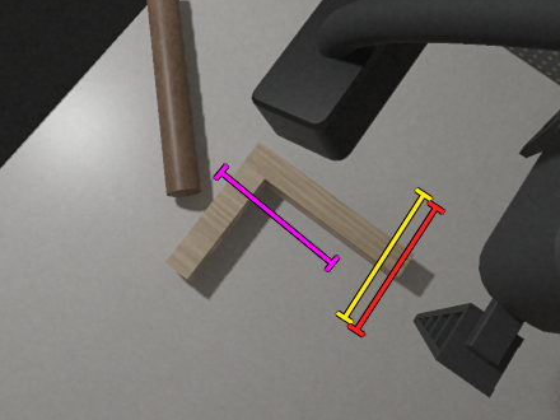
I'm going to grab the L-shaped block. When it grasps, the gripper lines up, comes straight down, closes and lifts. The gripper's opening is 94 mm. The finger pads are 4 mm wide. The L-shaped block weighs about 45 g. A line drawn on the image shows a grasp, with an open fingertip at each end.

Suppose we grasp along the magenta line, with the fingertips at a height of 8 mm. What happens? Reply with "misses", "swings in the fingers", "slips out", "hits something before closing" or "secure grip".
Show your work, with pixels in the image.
Open fingertips: (221, 172) and (332, 263)
Way in: clear.
The fingers overlap it by 14 mm from their tips.
Width at the pads: 17 mm
Once gripped, the pads press on it head-on.
Weight: about 45 g
Center of mass: (282, 215), 31 mm horizontally from the middle of where it's gripped
The pads can hold that.
Answer: secure grip
